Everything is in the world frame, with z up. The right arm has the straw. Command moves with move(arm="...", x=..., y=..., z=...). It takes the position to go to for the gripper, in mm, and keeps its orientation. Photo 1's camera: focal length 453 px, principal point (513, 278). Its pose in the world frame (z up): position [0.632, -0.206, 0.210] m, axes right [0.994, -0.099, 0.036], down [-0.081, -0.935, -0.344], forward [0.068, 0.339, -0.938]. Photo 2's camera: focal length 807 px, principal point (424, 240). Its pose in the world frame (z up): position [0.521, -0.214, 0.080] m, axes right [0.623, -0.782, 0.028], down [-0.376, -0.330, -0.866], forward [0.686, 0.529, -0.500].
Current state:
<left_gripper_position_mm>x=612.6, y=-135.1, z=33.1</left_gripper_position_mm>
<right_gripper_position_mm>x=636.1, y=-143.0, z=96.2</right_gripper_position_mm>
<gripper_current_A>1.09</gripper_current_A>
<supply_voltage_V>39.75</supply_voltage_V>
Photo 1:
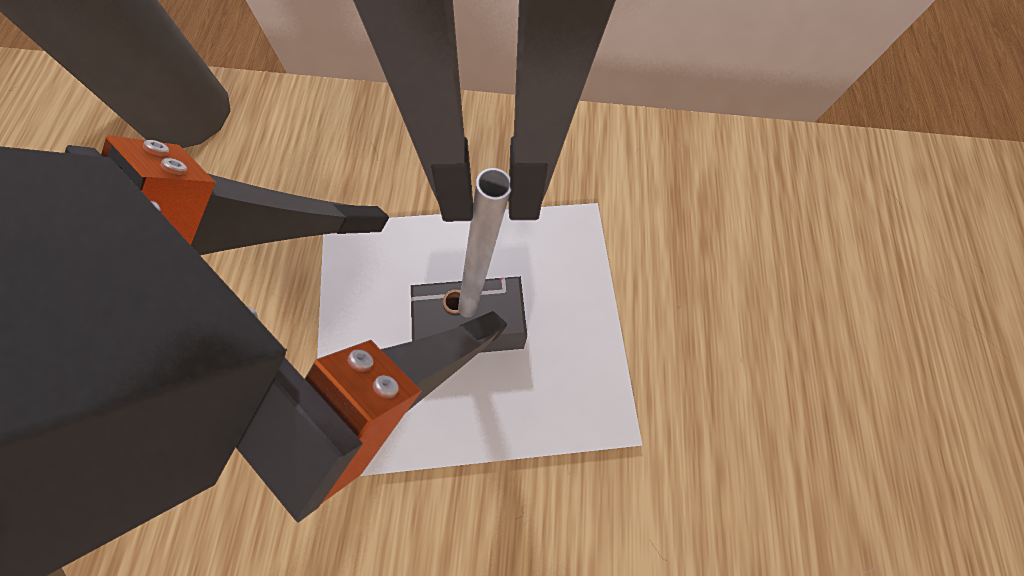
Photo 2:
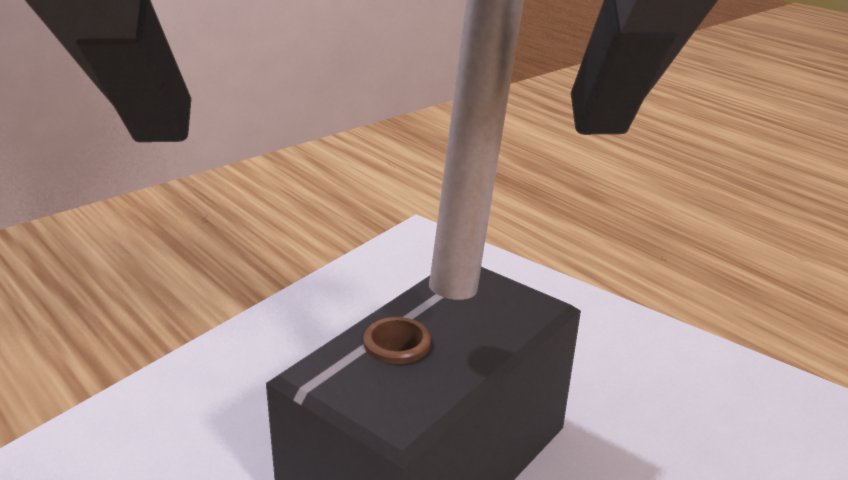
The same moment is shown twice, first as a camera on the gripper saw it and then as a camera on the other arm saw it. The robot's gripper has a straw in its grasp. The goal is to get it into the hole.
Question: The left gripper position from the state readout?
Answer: x=612.6, y=-135.1, z=33.1
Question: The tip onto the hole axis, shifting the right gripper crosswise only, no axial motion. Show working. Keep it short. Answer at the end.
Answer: Now at x=636.1, y=-143.0, z=96.2
Move by x=-6.4, y=7.9, z=0.0
x: 636.1 - 6.4 = 629.7
y: -143.0 + 7.9 = -135.1
z: 96.2 + 0.0 = 96.2
So: move(arm="right", x=629.7, y=-135.1, z=96.2)
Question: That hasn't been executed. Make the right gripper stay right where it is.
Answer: move(arm="right", x=636.1, y=-143.0, z=96.2)
